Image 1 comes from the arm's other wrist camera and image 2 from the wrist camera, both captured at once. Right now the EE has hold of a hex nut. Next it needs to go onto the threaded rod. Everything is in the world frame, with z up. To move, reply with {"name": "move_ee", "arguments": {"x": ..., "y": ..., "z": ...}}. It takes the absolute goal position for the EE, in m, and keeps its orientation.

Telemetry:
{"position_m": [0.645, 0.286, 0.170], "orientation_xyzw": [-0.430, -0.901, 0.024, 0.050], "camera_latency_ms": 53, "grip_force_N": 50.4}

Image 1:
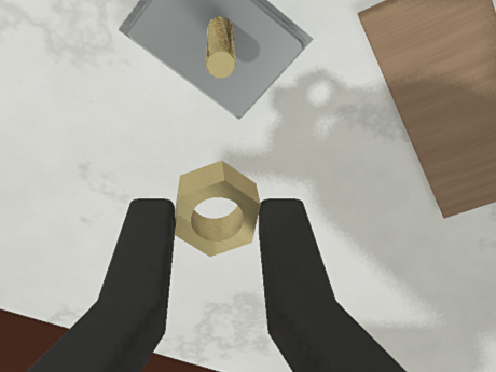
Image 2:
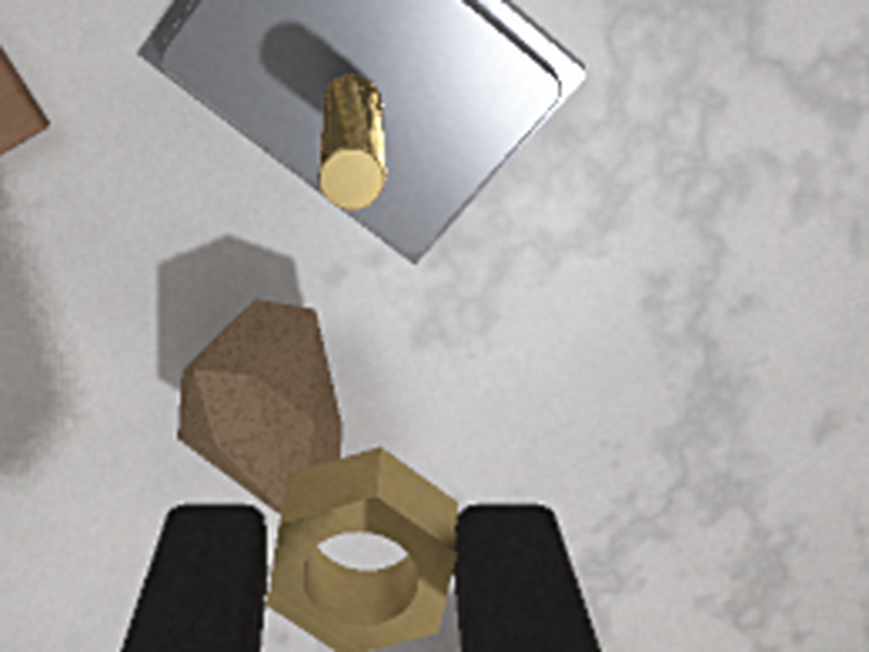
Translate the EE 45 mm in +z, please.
{"name": "move_ee", "arguments": {"x": 0.645, "y": 0.286, "z": 0.215}}
